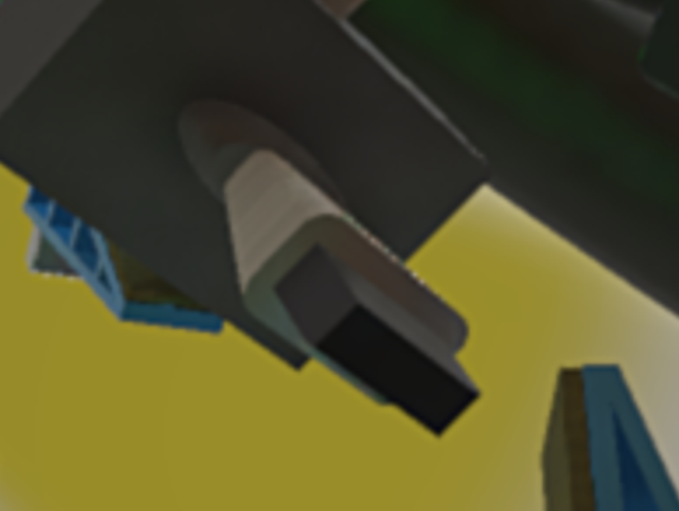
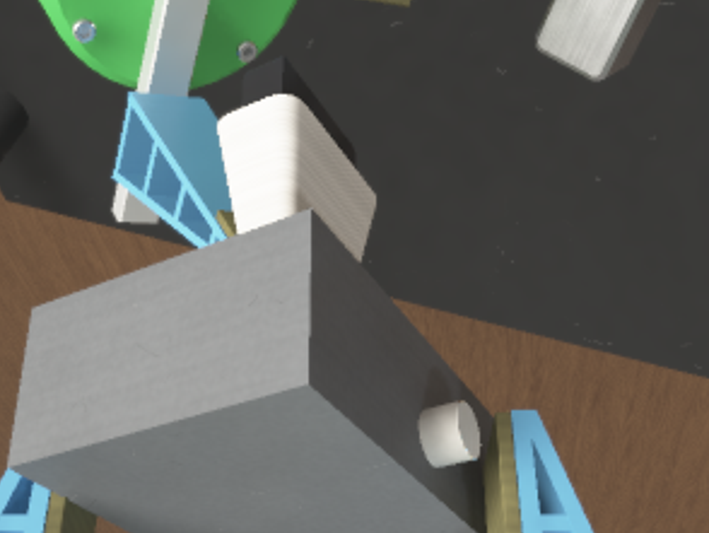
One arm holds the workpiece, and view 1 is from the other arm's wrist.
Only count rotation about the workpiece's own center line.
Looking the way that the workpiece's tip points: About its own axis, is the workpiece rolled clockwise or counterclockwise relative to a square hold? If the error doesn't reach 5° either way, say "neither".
Counterclockwise
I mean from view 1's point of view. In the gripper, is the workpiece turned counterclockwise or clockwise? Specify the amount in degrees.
28.3° clockwise
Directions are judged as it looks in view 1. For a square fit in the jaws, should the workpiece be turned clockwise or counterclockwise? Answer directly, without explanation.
Counterclockwise
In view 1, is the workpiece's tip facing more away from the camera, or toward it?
Toward
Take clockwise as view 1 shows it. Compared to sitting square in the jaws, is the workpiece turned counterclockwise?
No
